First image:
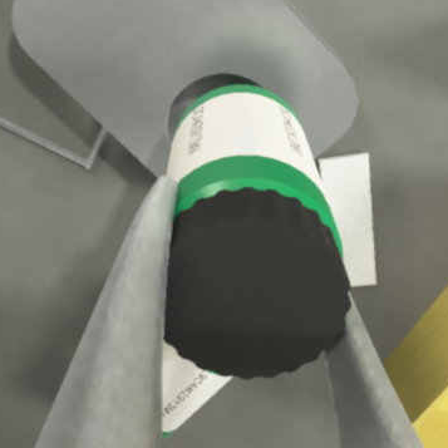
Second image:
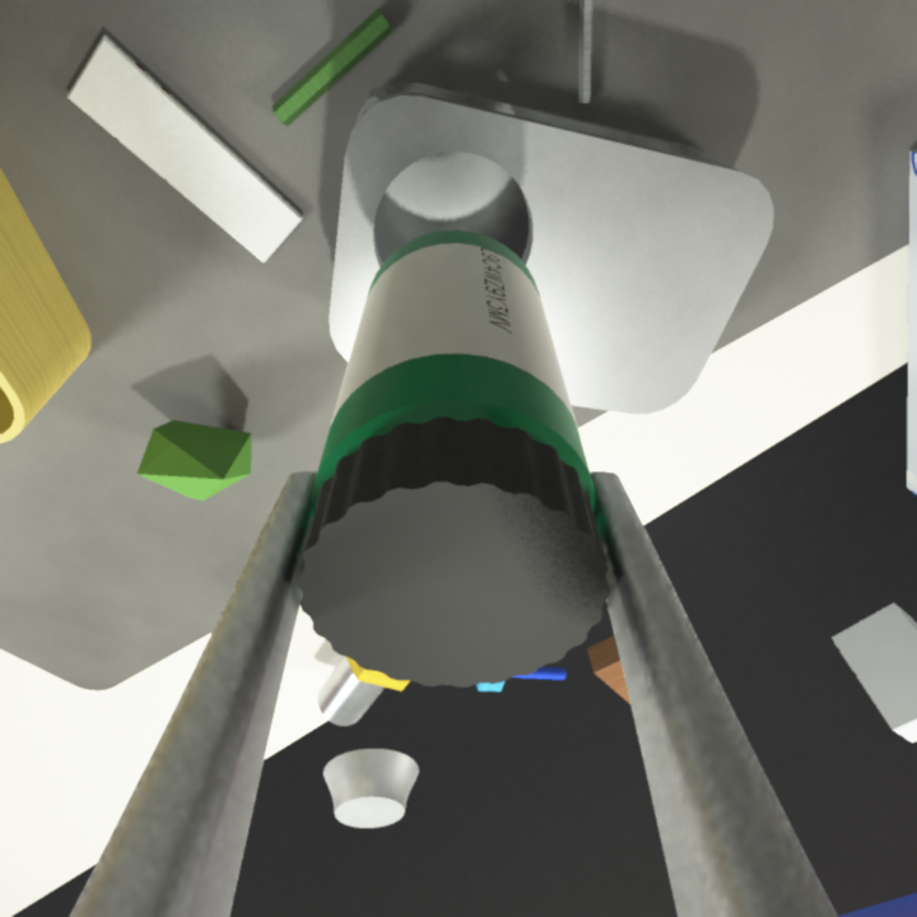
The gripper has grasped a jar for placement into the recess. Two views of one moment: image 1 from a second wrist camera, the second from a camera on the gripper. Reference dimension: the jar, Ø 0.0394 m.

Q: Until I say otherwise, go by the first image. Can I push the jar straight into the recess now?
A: Not yet. Swing the jar's rear end 3.6° left, pivoting on its leading end. Shift the jar 5.3 mm left and 5.9 mm away from the camera. Then slide it straight in.

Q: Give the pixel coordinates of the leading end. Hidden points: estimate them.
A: (237, 146)

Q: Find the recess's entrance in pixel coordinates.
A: (222, 132)

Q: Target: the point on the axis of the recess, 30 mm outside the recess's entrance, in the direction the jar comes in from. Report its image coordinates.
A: (217, 162)

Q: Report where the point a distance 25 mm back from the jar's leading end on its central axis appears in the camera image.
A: (239, 180)

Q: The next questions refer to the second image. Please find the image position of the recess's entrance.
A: (453, 239)

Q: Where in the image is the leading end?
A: (453, 315)

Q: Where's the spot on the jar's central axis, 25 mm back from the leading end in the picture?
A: (453, 370)

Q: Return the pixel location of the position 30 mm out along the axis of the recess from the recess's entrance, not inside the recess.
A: (462, 282)

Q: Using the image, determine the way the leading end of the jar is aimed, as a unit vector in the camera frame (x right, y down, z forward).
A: [0.00, -0.61, 0.79]

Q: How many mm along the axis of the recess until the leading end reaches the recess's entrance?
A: 29.9 mm

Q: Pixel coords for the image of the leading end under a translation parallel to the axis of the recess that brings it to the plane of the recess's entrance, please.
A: (446, 268)

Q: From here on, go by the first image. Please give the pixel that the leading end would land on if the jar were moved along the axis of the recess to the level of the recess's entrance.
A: (240, 117)

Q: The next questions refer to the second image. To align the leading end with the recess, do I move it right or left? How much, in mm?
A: 3.3 mm right
